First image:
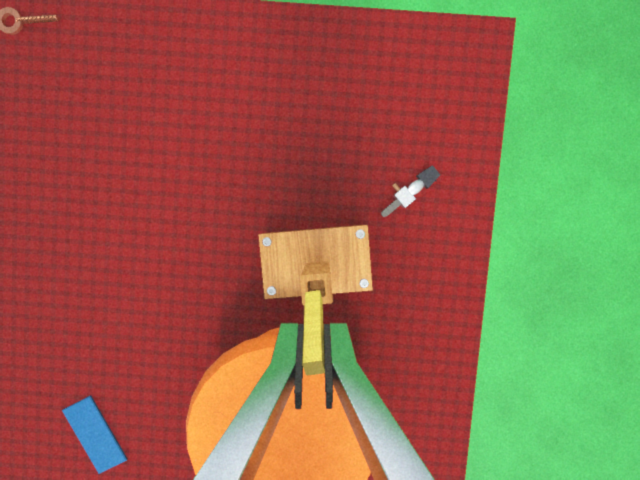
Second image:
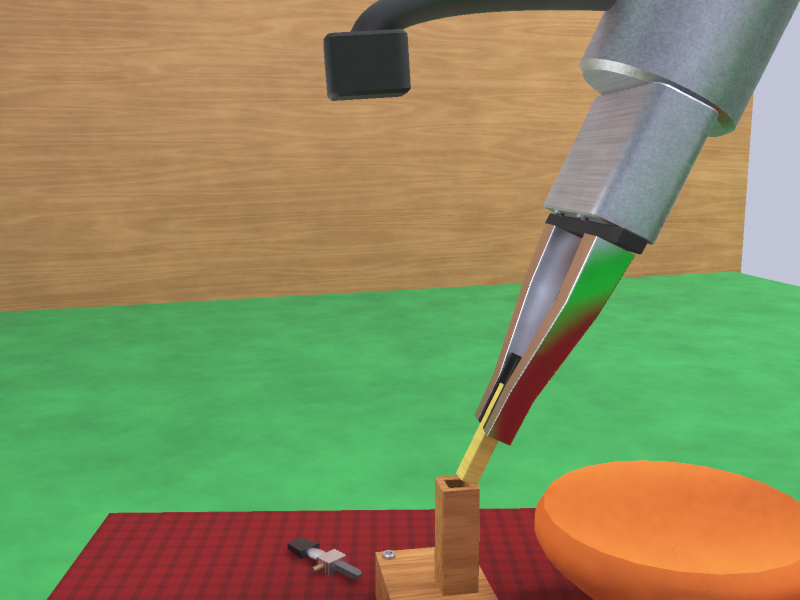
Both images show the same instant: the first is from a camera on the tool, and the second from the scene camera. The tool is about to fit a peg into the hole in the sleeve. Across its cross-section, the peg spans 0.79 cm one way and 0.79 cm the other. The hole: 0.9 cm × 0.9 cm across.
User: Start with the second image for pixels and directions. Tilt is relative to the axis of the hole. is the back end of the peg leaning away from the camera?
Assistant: yes
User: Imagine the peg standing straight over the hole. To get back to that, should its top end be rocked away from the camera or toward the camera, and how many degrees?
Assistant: Toward the camera, 6 degrees.
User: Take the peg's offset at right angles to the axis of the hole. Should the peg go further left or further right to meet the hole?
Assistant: left
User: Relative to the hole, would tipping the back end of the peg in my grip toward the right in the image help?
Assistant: No
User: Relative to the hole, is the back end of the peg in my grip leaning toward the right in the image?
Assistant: Yes
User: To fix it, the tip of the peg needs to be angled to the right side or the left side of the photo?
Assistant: It needs to be angled to the right side.
